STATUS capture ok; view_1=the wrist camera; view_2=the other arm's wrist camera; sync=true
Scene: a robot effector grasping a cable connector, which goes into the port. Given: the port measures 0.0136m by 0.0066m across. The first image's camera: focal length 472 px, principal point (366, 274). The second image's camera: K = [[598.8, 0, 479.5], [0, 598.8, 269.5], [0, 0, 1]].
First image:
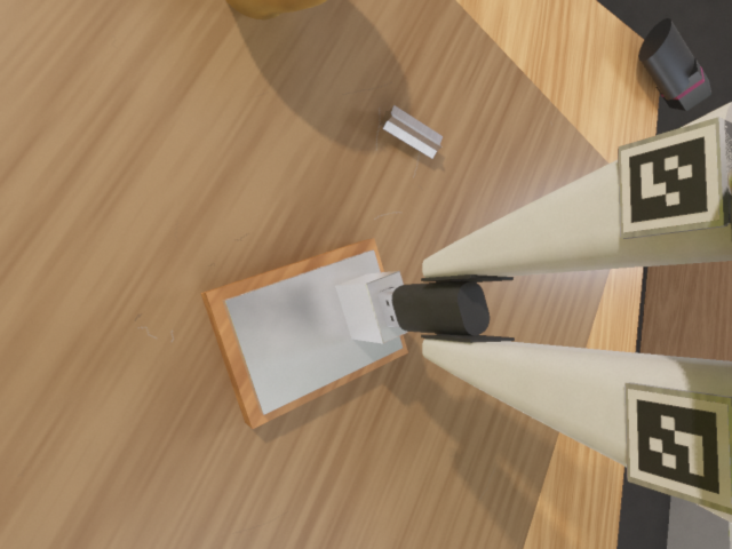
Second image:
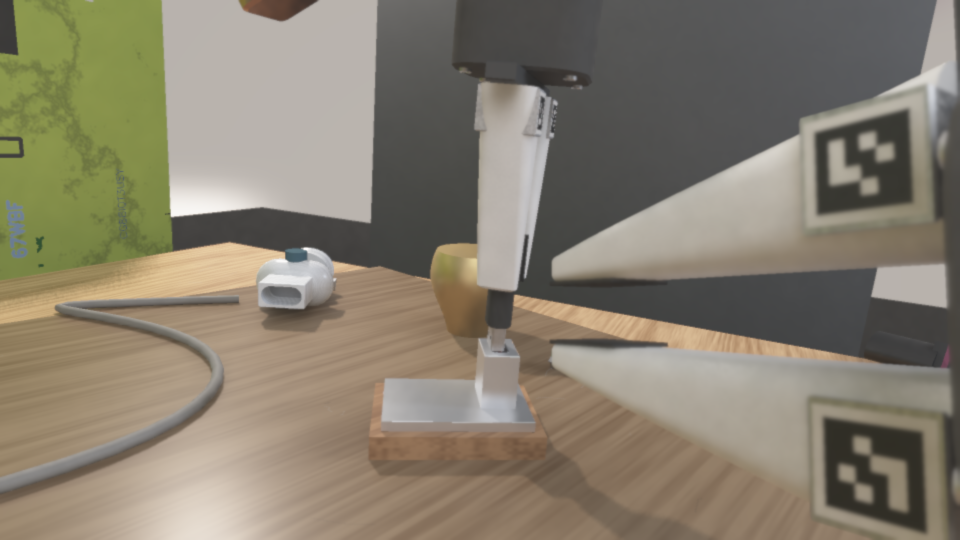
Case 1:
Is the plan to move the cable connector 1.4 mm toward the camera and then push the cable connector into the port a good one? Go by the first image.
Not yet. That move goes the wrong way. Shift the cable connector 1.4 mm away from the camera. Then push it straight in.
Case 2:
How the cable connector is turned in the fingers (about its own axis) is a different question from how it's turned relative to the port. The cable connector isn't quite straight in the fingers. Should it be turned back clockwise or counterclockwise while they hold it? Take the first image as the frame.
It should be turned back clockwise, 20.0 degrees.
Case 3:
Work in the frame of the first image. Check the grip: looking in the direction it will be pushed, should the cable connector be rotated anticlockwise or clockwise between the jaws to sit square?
It should be rotated clockwise between the jaws.
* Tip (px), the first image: (388, 307)
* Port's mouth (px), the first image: (392, 306)
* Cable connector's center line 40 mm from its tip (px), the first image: (465, 308)
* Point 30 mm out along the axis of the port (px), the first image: (444, 307)
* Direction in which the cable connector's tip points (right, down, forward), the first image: [-0.51, 0.06, 0.86]
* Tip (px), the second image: (495, 346)
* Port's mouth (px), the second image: (498, 346)
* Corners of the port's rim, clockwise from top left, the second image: (489, 341), (503, 341), (508, 352), (493, 352)
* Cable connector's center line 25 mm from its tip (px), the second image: (500, 292)
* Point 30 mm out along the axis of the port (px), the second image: (503, 282)
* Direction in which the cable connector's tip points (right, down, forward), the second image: [-0.09, 0.97, 0.22]
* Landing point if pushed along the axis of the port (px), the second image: (495, 346)
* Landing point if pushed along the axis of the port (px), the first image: (388, 307)
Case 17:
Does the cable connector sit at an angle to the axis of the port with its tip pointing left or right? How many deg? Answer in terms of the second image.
Left, 1.3°
